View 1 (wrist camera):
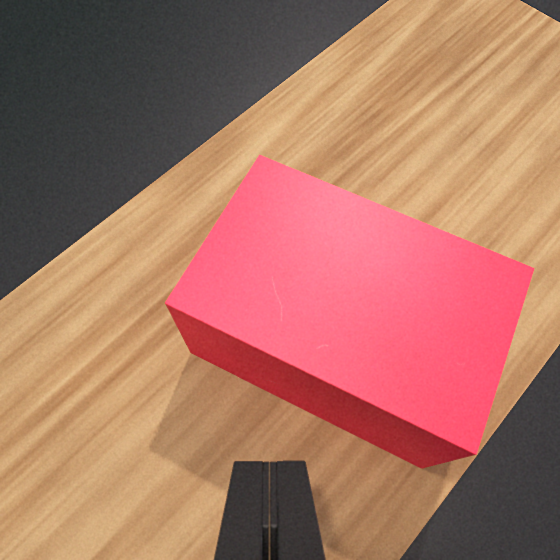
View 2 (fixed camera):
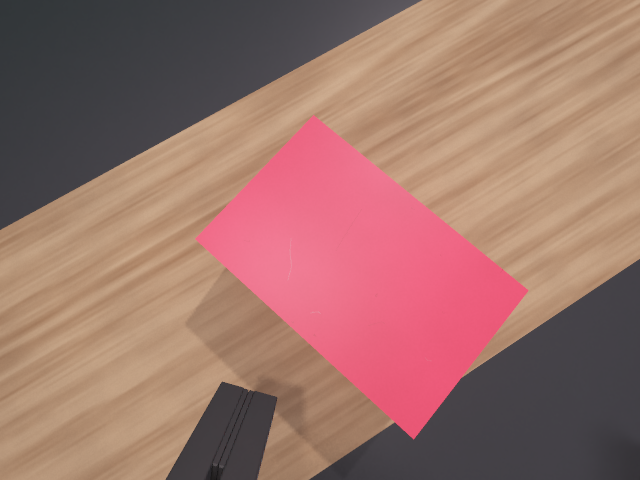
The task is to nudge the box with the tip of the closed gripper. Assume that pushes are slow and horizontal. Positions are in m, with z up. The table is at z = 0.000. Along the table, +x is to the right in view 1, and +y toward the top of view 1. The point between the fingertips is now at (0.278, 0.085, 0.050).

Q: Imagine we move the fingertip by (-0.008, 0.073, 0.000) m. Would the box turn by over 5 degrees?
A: Yes

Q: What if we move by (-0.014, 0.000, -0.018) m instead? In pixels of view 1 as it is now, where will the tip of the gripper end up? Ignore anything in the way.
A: (229, 483)

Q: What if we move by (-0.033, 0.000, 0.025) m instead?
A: (149, 476)

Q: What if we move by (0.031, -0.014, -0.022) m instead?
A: (355, 526)
